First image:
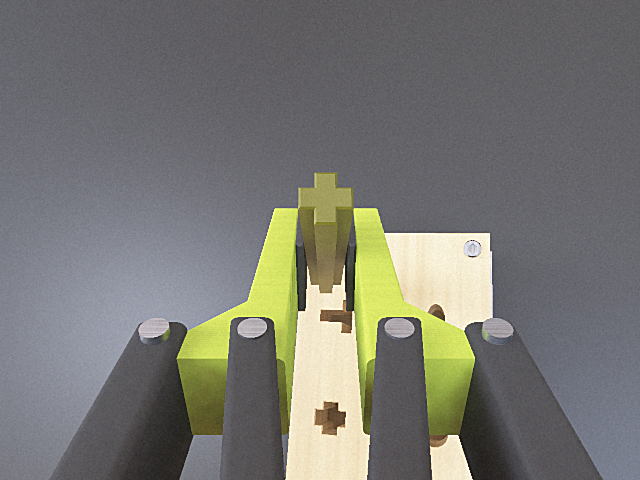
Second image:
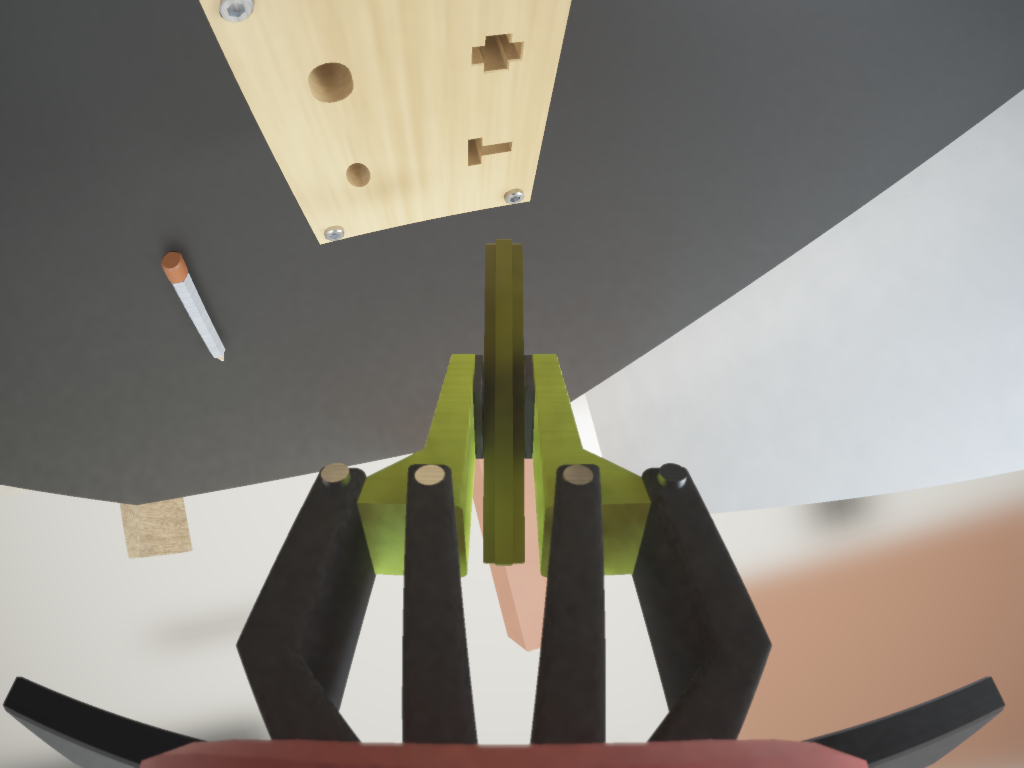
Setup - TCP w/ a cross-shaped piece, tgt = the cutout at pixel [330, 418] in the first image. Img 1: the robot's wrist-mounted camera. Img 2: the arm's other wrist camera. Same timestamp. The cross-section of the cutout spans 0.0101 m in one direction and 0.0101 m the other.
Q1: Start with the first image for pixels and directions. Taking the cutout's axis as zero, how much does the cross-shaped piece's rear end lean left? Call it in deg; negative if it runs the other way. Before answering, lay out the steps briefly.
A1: Tip at [325, 278]
50 mm back along its center line: [325, 236]
If it were straight, that would be at [268, 238]
The difference has a component of 55.1 px right
At about 4.62 px/mm, that's 55.1 / 4.62 = 11.9 mm
Its rear end leans asin(11.9 / 50) = 14° that way, so its tip points left
=> -14
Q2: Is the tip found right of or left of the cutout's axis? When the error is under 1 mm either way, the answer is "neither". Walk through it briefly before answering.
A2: Tip at [325, 278], cutout at [330, 418]
Gap along the axis ≈ 23.3 mm
Pushed straight in, it lands at [342, 290]
Its miss has a component of 12.6 px right
Scale that way ≈ 2.94 px/mm
Offset = 12.6 / 2.94 = 4.3 mm
=> right
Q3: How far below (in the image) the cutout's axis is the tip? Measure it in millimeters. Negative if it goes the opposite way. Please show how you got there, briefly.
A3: Tip at [325, 278], cutout at [330, 418]
Gap along the axis ≈ 23.3 mm
Pushed straight in, it lands at [342, 290]
Its miss has a component of 127.8 px up in the image
Scale that way ≈ 3.08 px/mm
Offset = 127.8 / 3.08 = 41.5 mm
=> -41.5
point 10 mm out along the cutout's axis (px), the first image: [322, 421]
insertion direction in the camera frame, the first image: [0.24, 0.24, 0.94]
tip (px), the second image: [503, 246]
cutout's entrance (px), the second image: [497, 54]
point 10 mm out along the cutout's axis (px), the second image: [509, 87]
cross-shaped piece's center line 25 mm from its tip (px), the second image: [503, 344]
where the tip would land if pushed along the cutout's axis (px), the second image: [482, 170]
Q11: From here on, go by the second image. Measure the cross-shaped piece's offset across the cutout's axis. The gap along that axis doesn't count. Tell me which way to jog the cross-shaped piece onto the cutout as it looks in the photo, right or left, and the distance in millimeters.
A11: Right, 11.0 millimeters
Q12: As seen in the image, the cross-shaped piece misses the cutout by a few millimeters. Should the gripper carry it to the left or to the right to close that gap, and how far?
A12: To the right, 11.0 mm
